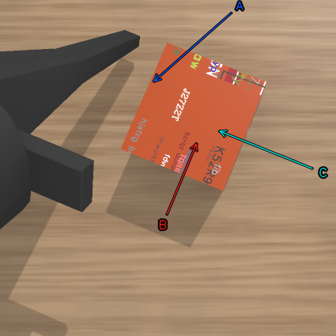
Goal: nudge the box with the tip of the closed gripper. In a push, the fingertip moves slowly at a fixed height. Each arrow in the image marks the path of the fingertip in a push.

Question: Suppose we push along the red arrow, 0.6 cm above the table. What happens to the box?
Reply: It slides along with almost no turn.
